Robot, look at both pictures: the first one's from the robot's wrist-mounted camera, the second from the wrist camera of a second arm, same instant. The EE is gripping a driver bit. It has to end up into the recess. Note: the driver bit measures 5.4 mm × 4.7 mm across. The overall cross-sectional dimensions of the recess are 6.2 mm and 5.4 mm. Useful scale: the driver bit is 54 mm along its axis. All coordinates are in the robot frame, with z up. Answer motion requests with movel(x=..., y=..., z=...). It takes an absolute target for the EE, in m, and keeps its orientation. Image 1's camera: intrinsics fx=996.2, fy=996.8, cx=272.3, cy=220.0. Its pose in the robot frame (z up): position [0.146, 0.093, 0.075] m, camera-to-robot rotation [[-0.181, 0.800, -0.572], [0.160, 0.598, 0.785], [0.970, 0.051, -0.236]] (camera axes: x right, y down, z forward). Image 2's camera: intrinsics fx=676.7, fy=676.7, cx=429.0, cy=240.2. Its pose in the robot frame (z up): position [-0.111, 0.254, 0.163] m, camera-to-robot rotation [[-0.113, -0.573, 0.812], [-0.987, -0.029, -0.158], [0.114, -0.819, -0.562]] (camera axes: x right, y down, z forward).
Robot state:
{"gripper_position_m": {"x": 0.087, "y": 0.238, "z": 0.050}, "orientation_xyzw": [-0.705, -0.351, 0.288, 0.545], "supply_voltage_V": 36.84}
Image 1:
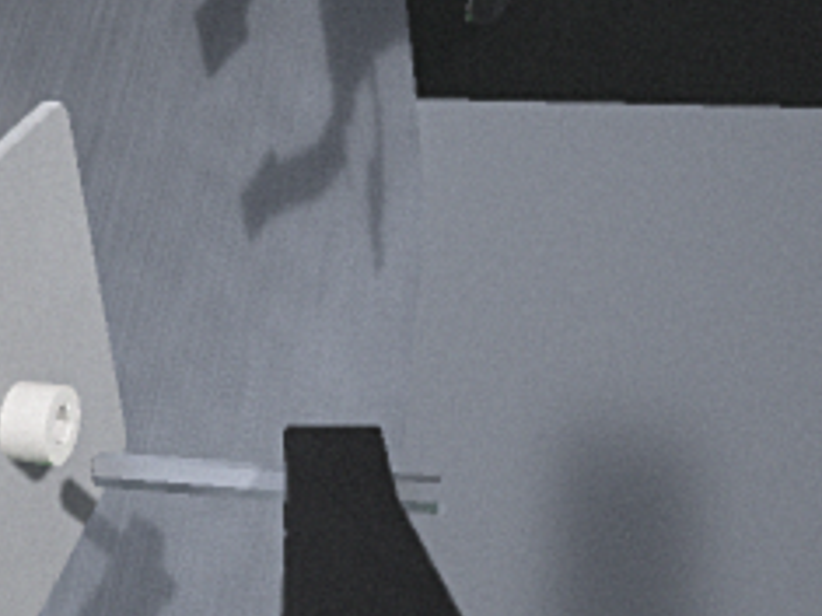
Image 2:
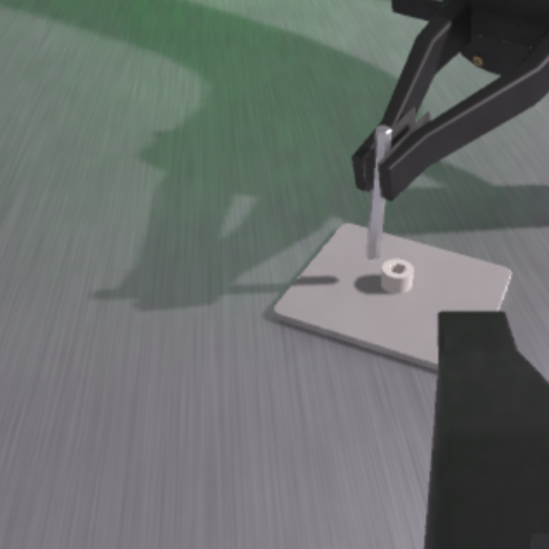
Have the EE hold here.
movel(x=0.087, y=0.238, z=0.050)
